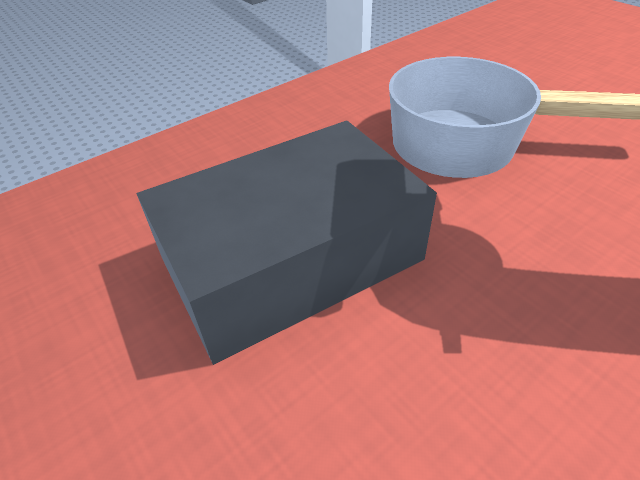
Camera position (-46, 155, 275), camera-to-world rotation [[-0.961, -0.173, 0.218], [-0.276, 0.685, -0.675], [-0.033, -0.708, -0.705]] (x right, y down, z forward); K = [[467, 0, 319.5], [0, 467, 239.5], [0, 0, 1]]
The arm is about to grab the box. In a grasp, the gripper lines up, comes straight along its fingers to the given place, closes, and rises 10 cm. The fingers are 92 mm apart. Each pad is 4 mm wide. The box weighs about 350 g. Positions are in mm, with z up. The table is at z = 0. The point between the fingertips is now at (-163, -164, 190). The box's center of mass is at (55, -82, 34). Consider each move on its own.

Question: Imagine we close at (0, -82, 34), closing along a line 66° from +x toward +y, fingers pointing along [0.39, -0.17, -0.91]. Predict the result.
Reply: A finger hits the box on the way in.

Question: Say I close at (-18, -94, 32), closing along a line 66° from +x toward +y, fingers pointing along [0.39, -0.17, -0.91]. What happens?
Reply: It slips out as the fingers close.

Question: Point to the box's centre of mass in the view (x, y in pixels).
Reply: (288, 228)
